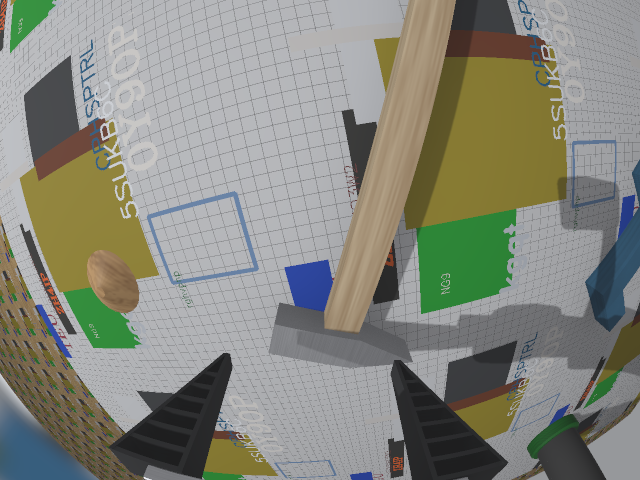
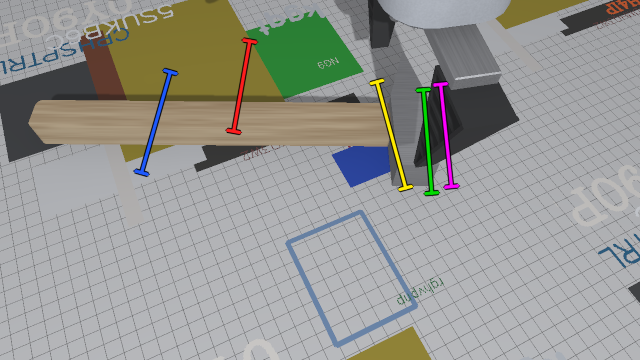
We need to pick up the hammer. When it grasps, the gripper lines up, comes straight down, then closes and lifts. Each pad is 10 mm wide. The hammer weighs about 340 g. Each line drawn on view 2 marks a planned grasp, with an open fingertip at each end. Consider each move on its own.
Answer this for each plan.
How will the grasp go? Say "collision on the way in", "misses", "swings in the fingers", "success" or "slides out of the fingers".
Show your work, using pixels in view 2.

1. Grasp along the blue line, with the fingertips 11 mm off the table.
Open fingertips: [141, 172] and [170, 71]
Way in: clear.
The fingers overlap it by 6 mm from their tips.
Width at the pads: 20 mm
Once gripped, the pads press on it head-on.
Weight: about 340 g
Center of mass: [381, 125], 139 mm horizontally from the middle of where it's gripped
That's more twist than the pads can resist.
Answer: swings in the fingers

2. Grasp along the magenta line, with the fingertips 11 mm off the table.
Open fingertips: [451, 186] and [440, 84]
Way in: clear.
Between the pads: nothing. They close 5 mm to the side of it.
Answer: misses
